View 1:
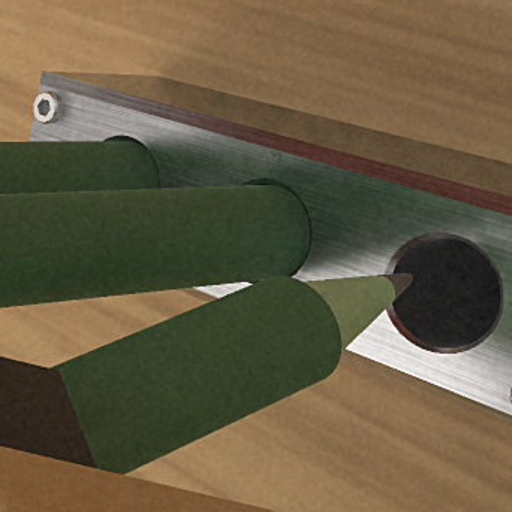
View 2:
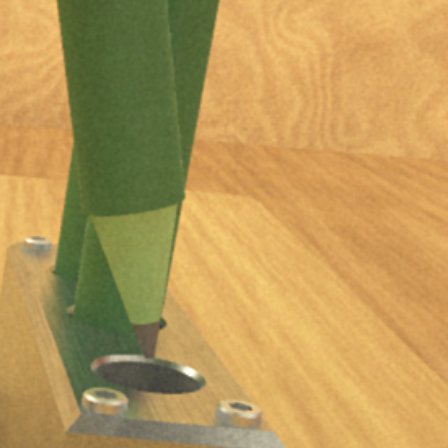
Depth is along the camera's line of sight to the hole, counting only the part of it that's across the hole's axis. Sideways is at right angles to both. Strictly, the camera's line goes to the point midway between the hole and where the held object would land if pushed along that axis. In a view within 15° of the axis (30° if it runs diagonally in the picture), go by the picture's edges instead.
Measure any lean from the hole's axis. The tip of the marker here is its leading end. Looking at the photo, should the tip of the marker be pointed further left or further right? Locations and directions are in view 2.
It should be pointed further left.
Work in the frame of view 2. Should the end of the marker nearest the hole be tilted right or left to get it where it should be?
left
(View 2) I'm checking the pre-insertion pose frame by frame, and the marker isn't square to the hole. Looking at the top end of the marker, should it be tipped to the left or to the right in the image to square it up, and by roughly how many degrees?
To the right, about 15°
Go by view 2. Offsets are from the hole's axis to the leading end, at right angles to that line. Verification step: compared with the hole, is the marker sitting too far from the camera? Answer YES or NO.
YES
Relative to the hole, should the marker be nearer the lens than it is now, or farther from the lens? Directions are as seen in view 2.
Nearer
